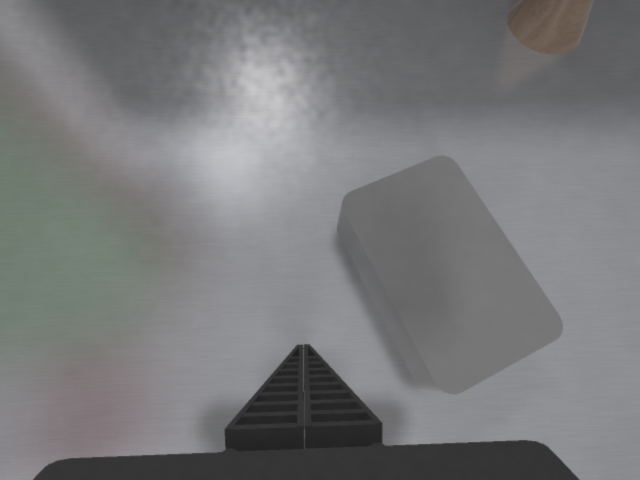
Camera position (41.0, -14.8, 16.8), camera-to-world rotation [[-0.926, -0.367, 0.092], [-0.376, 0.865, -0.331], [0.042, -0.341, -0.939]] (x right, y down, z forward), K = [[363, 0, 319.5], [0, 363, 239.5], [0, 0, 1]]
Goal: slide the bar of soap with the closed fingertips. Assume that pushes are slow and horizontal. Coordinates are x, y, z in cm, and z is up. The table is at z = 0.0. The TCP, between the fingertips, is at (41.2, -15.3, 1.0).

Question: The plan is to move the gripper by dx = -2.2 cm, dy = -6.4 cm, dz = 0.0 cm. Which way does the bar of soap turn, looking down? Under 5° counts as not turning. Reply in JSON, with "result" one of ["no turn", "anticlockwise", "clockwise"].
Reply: {"result": "clockwise"}
